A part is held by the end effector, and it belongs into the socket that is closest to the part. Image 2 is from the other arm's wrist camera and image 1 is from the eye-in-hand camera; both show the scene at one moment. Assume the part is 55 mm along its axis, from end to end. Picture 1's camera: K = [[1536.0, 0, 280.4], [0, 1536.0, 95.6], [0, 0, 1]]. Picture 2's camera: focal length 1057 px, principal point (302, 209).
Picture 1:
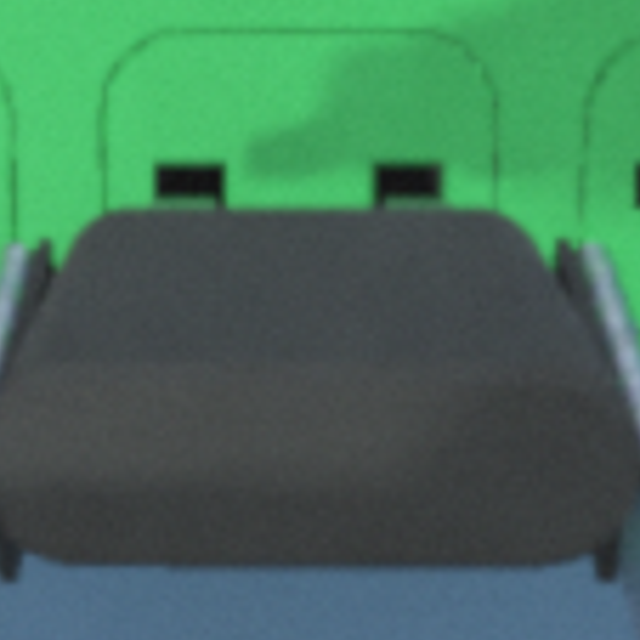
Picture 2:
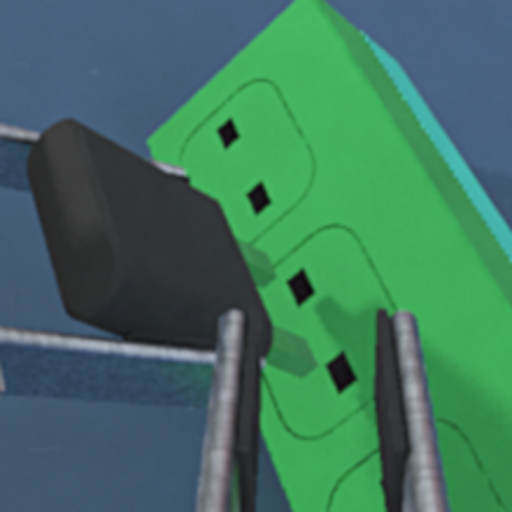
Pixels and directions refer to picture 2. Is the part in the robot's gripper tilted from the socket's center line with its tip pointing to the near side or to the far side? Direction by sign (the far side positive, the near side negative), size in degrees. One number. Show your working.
If it were straight, the part would be seen about 42° from end-on
It's seen about 42° from end-on
Its rear end leans 42 - 42 = 0°
Answer: 0

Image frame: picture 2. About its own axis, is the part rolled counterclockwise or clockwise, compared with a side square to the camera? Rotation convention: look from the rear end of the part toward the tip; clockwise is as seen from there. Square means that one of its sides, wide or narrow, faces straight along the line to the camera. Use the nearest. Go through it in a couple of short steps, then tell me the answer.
Across its tip, its midline runs from (278, 320) to (293, 308)
Square to the camera, that would run from (281, 323) to (290, 304)
So it's rolled about 32° clockwise
Answer: Clockwise
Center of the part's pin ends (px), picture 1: (300, 219)
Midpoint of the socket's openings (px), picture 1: (298, 185)
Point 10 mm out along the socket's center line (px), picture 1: (300, 212)
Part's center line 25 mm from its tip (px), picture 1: (304, 306)
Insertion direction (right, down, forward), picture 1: [0.00, -0.19, 0.98]
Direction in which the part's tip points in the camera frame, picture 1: [0.00, -0.19, 0.98]
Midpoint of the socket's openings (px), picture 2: (320, 328)
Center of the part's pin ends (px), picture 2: (285, 314)
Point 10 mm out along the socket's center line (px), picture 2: (289, 314)
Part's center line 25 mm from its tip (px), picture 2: (198, 272)
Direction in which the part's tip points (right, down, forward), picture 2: [0.59, 0.36, 0.72]
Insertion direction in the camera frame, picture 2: [0.59, 0.36, 0.72]
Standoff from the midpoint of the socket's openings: 10.8 mm
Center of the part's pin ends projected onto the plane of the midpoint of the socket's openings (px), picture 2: (318, 330)
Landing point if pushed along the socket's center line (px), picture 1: (299, 190)
